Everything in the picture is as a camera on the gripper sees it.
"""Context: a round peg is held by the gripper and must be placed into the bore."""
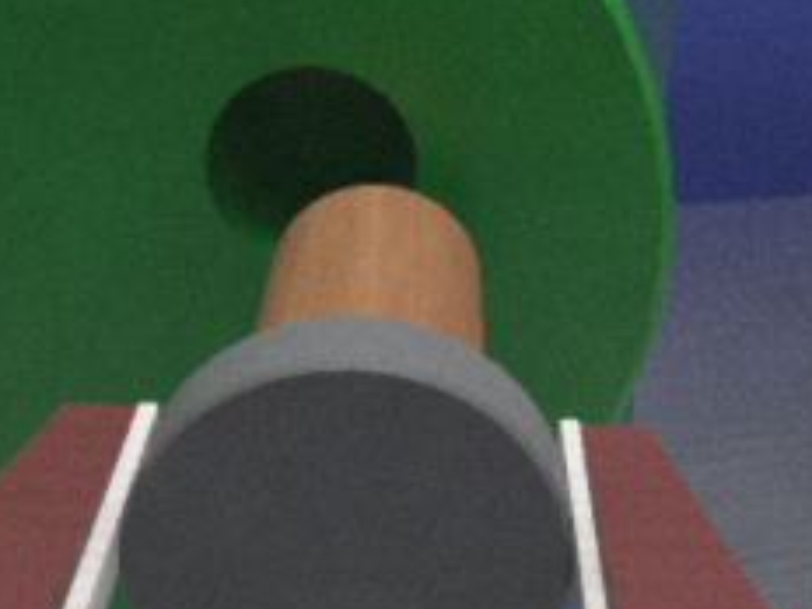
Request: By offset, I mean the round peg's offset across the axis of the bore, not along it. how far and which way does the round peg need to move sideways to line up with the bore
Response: 8 mm left

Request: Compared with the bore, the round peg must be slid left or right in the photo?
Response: Left

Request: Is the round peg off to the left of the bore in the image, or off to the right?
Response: It's off to the right.

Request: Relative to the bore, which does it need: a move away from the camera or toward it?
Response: toward
